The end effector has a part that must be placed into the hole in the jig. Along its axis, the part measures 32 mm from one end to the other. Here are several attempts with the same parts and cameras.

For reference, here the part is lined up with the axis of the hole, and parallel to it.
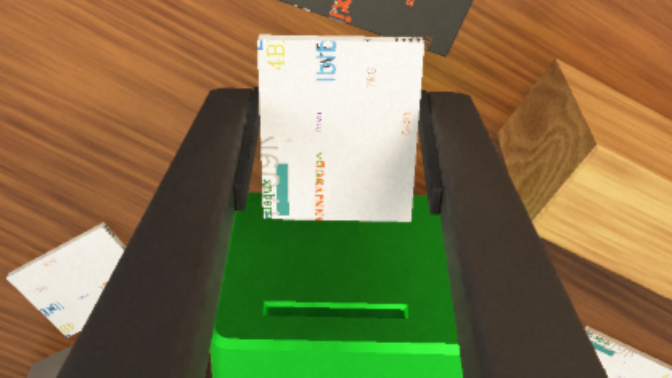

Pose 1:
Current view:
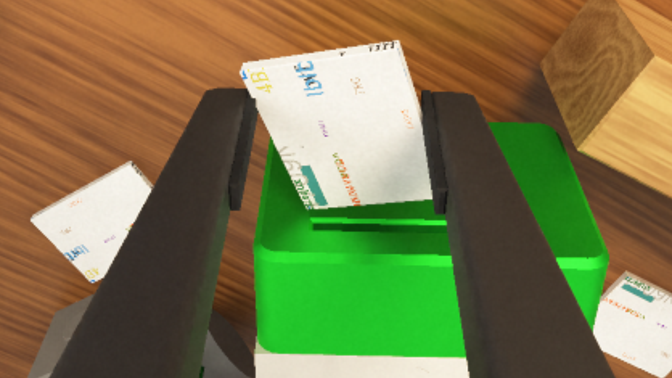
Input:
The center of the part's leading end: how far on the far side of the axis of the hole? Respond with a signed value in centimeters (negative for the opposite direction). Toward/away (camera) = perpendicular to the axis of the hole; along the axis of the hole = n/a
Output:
0.13
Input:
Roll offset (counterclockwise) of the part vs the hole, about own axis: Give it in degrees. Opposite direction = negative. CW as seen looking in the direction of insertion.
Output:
-10
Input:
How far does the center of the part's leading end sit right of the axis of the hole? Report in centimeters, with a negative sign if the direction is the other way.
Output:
-0.18
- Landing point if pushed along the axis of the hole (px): [374, 220]

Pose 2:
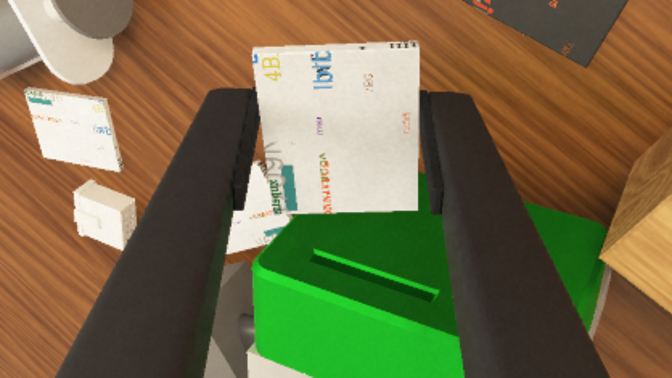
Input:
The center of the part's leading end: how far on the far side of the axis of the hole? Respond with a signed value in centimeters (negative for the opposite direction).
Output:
-0.47
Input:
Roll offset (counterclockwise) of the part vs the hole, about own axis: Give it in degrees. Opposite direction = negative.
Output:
26
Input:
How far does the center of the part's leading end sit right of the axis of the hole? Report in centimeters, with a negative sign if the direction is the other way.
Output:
-0.48
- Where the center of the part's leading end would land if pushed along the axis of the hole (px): [343, 290]

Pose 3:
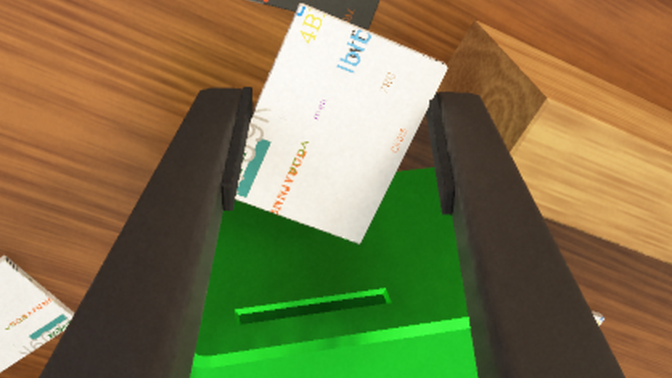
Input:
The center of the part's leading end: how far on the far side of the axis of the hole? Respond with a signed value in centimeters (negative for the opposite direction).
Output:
0.41
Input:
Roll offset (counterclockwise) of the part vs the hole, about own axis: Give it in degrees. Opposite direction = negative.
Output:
-10
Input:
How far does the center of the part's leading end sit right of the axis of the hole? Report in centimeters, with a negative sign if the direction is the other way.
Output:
-0.36
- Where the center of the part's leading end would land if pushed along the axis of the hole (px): [291, 289]

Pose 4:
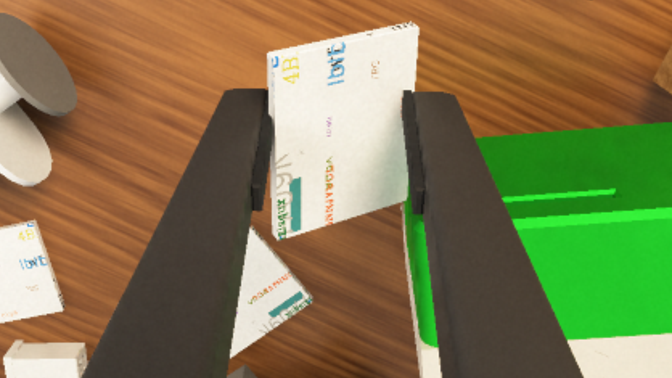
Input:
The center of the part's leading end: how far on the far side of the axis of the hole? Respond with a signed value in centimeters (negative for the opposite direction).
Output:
-0.59
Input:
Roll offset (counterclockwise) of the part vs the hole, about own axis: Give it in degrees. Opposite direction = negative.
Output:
29
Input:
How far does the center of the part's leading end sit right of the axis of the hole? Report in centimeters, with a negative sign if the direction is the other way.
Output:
-3.28
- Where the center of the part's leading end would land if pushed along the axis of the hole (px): [342, 221]

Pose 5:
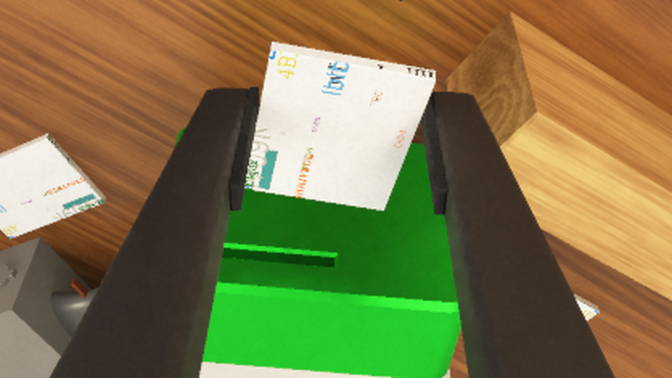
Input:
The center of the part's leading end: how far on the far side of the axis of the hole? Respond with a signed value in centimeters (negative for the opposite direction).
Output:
0.00
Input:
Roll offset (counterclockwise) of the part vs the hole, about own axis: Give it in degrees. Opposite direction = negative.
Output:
0
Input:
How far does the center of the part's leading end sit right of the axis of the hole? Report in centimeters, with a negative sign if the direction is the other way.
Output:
0.71
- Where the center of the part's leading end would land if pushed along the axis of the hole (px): [307, 257]

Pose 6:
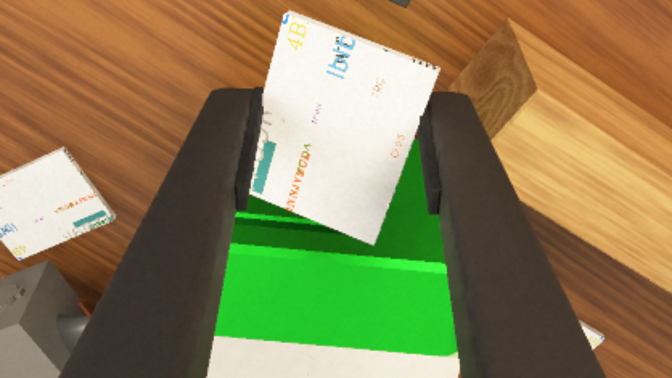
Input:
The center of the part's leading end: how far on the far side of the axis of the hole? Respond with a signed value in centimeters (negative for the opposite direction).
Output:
-1.53
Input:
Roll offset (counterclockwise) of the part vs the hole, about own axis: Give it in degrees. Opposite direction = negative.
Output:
-16
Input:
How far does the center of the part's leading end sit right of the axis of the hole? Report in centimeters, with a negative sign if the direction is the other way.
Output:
0.40
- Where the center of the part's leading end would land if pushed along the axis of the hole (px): [299, 278]

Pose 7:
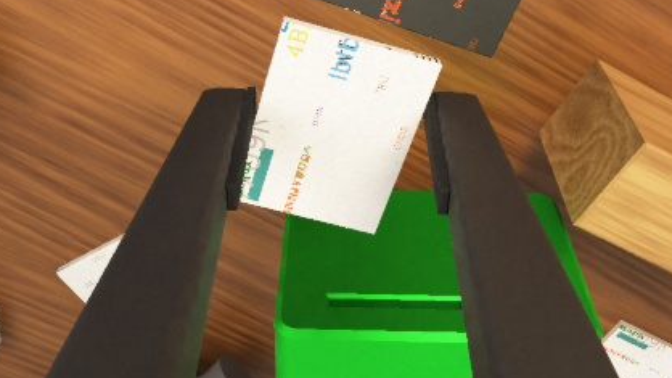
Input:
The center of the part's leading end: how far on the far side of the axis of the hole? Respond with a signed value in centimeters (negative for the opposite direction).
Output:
-0.63
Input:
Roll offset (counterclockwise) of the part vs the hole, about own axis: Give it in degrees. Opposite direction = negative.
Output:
1
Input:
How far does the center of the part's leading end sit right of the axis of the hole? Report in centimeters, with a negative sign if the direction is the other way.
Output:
-1.62
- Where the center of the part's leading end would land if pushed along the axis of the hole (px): [304, 322]
